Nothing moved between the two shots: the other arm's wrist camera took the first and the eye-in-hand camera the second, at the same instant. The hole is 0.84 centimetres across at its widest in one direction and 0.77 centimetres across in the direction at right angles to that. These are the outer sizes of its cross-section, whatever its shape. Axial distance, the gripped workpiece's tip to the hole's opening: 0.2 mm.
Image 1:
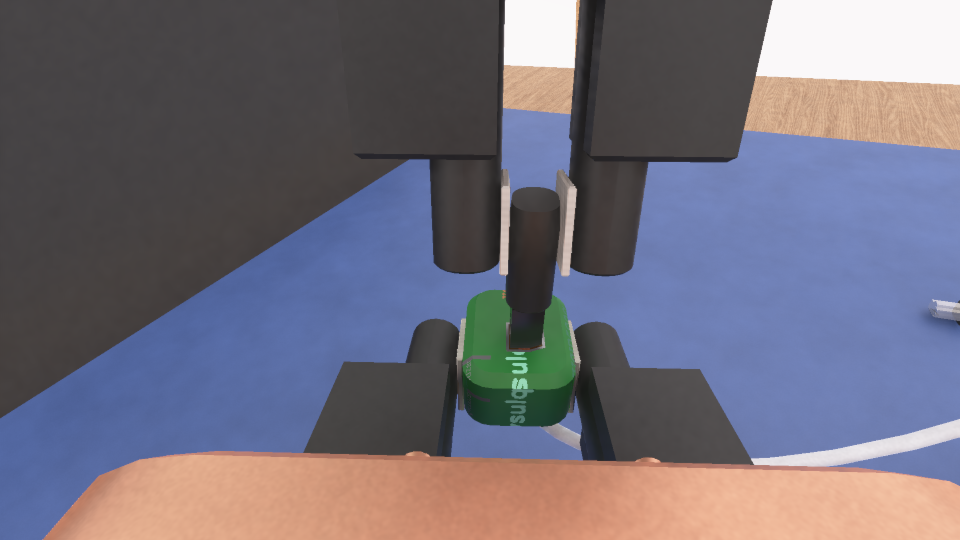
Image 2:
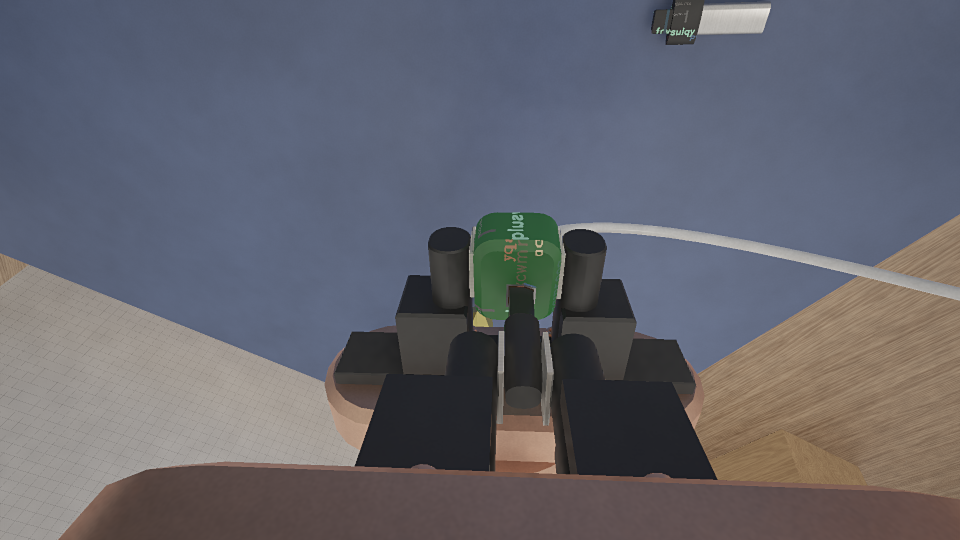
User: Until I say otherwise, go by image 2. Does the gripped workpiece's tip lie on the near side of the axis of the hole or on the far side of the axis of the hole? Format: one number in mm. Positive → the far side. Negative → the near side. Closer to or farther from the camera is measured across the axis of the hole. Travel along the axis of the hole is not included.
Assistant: 0.0
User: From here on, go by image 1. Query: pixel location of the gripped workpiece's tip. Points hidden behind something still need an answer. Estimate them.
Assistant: (525, 336)
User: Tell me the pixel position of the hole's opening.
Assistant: (525, 336)
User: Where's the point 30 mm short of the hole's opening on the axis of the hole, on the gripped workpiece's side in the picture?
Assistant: (533, 228)
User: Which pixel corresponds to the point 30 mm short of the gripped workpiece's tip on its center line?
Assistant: (533, 227)
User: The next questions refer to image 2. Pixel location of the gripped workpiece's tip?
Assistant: (520, 296)
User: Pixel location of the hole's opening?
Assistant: (520, 295)
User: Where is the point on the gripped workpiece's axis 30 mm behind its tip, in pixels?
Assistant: (522, 377)
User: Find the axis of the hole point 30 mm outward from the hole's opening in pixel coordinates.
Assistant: (522, 376)
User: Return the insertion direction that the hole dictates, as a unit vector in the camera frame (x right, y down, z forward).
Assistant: [0.04, -0.68, 0.74]
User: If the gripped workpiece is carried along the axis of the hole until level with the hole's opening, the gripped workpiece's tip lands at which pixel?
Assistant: (520, 295)
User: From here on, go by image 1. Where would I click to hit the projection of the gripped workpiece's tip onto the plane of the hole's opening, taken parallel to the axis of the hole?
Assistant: (525, 336)
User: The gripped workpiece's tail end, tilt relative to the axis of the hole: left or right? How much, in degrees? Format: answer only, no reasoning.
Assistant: 0°
